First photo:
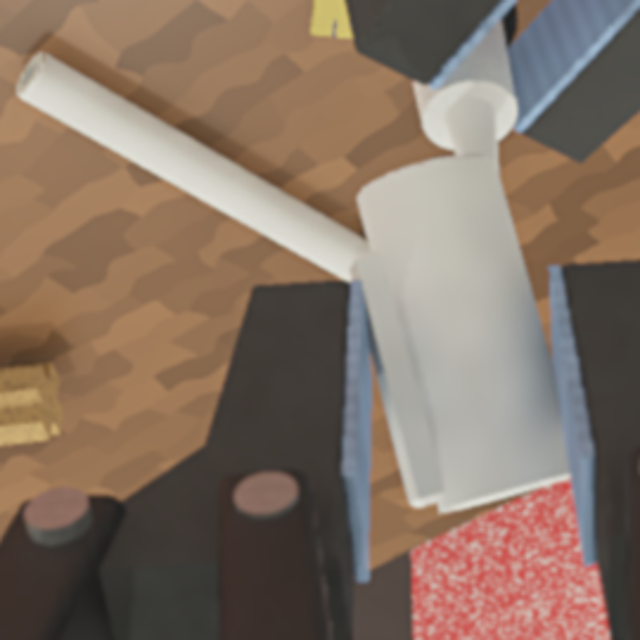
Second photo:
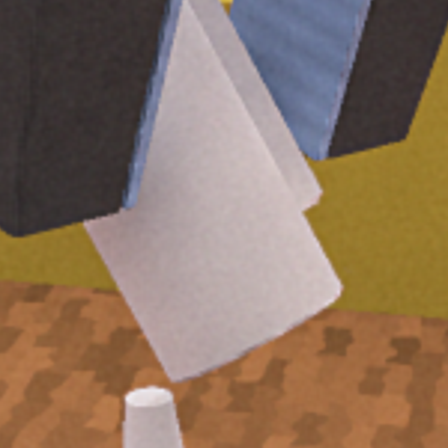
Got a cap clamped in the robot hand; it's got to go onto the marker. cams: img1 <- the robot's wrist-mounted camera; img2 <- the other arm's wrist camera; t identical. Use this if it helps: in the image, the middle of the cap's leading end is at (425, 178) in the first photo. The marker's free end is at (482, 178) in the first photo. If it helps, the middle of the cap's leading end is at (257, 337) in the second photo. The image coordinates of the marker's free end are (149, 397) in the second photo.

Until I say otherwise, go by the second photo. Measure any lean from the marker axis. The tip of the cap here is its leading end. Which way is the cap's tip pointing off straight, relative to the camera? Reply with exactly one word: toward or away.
toward

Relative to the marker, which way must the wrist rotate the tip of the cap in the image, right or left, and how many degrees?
Left, 25 degrees

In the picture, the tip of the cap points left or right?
right

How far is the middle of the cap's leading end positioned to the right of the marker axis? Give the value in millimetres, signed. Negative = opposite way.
+8

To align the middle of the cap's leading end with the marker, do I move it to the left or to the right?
Left
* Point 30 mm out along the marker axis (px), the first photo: (532, 421)
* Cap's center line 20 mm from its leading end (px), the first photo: (480, 378)
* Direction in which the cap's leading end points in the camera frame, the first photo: [-0.26, -0.94, 0.21]
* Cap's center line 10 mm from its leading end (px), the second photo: (189, 213)
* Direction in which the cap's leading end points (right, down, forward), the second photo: [0.48, 0.87, 0.12]
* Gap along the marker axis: 4 mm
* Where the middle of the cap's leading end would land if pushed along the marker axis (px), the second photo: (260, 388)
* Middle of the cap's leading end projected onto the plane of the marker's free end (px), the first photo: (420, 149)

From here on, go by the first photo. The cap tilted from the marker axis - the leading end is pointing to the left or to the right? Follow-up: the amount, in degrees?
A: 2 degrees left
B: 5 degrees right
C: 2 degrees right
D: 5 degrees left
D

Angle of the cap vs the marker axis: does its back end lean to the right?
Yes

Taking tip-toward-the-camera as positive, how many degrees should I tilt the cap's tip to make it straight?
-30 degrees

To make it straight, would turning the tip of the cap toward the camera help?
No
